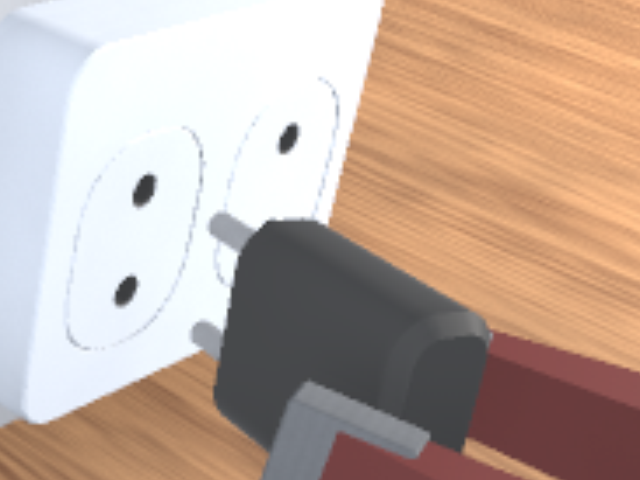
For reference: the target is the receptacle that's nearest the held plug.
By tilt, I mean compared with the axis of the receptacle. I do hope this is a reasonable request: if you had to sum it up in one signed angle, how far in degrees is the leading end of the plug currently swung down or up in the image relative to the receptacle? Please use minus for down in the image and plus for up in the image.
+5°

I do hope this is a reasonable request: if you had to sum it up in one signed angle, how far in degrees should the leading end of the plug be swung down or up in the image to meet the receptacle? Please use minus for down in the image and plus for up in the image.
-5°

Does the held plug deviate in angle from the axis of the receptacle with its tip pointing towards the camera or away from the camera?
Away

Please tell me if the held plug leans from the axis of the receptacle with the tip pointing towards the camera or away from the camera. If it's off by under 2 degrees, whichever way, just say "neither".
Away

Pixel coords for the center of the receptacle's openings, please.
[135, 242]

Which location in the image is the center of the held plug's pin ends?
[208, 278]

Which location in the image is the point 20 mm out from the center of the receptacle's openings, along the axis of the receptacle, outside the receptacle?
[228, 289]

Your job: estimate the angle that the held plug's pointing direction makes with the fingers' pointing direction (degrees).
37

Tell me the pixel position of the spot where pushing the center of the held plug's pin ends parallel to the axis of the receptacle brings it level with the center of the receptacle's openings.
[135, 241]

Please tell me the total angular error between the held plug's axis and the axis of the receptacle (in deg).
20
